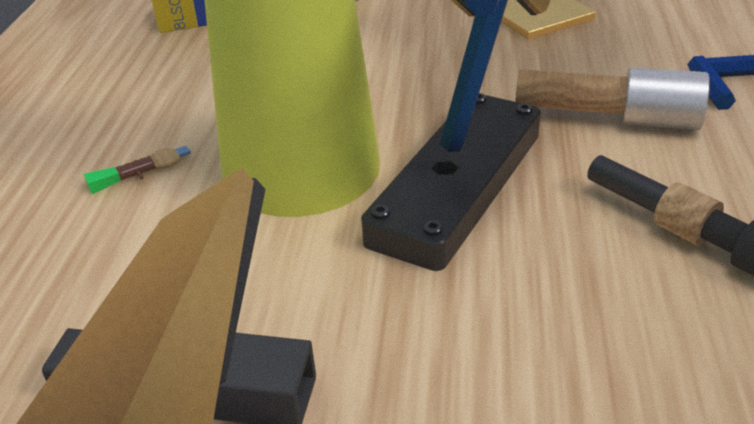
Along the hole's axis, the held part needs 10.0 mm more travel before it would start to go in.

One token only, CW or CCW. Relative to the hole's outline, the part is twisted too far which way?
CCW
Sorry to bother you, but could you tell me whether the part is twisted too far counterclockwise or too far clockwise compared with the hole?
Counterclockwise
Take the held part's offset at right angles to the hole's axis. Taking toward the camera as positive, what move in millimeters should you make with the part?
-1 mm
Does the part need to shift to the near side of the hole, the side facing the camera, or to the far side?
far
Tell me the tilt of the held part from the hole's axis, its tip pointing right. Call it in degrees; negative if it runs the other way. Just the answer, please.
-11
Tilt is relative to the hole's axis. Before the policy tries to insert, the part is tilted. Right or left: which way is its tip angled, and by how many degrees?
Left, 11 degrees
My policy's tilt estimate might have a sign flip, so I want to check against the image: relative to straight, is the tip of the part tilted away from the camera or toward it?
The tip is tilted away from the camera.
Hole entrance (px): (444, 167)
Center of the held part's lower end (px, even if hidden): (451, 144)
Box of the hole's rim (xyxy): [432, 160, 457, 174]
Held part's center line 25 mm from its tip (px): (467, 89)
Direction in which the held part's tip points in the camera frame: [-0.13, 0.61, 0.78]
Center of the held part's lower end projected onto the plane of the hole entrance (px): (451, 169)
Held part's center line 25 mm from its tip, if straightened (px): (452, 77)
